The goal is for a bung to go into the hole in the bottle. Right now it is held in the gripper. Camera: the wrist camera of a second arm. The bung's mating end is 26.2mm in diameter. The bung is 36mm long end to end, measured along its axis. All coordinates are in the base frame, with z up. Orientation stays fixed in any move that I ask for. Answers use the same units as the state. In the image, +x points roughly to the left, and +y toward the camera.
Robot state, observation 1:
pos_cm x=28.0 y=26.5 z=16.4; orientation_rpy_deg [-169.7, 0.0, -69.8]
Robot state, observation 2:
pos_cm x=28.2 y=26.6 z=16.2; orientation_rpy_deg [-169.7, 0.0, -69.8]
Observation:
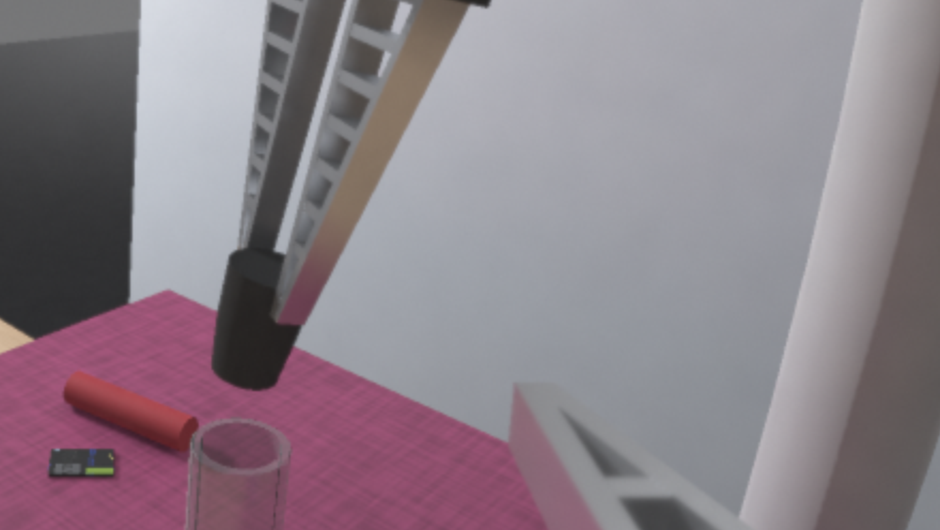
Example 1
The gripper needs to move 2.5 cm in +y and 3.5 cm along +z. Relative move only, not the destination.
x=0.0 y=2.5 z=3.5
